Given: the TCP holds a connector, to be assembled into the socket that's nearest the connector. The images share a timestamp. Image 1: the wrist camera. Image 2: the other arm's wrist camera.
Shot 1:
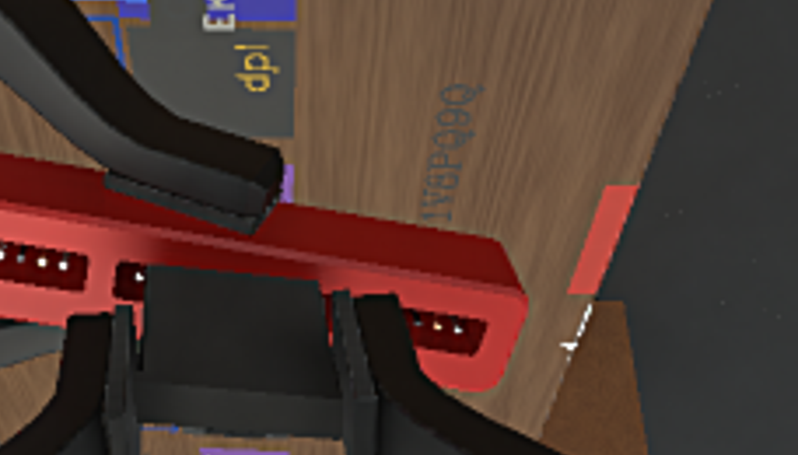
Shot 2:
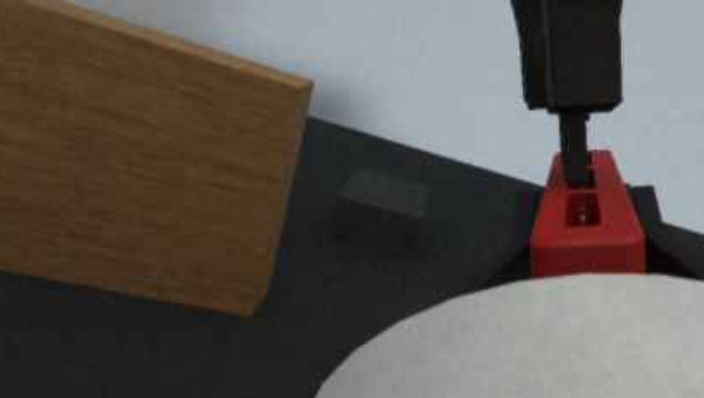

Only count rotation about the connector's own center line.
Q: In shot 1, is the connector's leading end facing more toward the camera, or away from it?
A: away
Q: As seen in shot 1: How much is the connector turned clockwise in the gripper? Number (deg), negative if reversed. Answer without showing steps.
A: 11.1
